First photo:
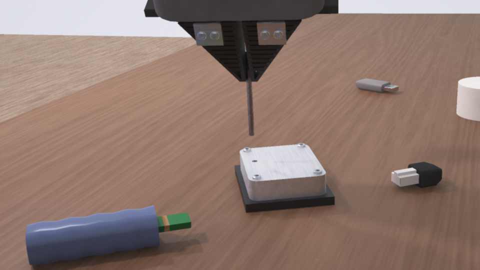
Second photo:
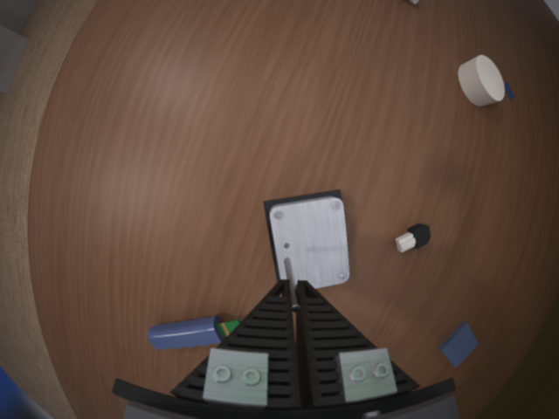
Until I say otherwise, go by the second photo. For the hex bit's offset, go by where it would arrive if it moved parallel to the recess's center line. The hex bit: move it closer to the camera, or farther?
Closer

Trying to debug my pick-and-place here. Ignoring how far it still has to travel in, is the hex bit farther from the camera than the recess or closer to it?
Farther

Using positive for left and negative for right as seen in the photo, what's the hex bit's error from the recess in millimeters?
+2 mm

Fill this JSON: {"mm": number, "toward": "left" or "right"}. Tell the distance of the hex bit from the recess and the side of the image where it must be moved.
{"mm": 2, "toward": "right"}
